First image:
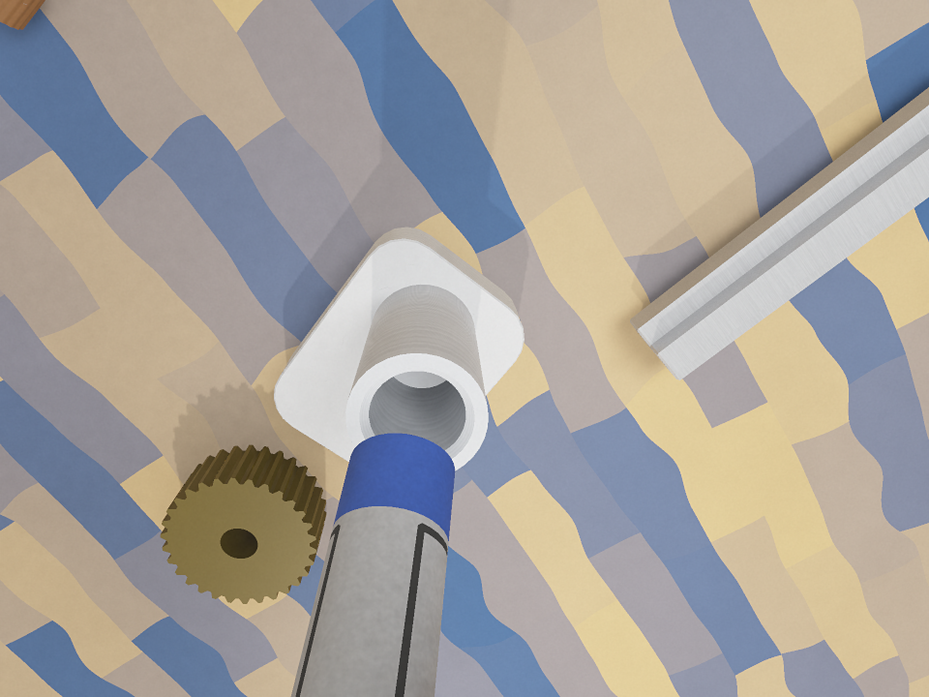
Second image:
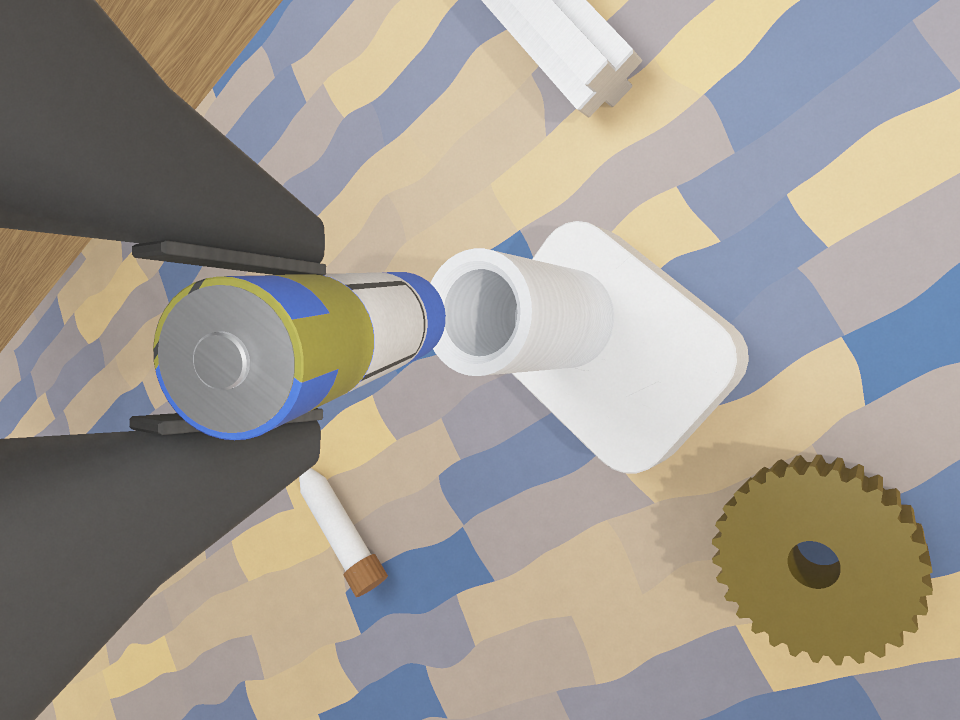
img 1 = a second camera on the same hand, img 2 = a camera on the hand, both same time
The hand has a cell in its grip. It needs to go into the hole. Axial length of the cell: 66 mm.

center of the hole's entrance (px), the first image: (417, 419)
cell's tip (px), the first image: (402, 465)
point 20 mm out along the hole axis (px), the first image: (413, 471)
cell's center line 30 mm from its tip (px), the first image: (373, 640)
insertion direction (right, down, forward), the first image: [-0.04, -0.36, 0.93]
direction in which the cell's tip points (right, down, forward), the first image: [0.06, -0.67, 0.74]
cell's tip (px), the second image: (403, 316)
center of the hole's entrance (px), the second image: (475, 312)
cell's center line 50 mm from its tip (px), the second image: (288, 344)
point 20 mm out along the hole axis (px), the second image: (423, 309)
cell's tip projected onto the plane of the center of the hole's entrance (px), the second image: (464, 319)
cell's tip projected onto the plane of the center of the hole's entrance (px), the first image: (408, 406)
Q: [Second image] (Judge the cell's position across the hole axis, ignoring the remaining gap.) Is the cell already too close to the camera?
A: No
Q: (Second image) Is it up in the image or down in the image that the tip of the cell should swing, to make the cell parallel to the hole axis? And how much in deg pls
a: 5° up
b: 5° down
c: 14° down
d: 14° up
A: b
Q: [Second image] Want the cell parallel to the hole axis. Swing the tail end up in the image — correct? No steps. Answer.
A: yes
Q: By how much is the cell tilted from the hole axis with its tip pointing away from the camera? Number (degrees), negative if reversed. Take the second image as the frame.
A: 21
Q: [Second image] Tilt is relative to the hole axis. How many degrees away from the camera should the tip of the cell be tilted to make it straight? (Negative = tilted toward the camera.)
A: -21°
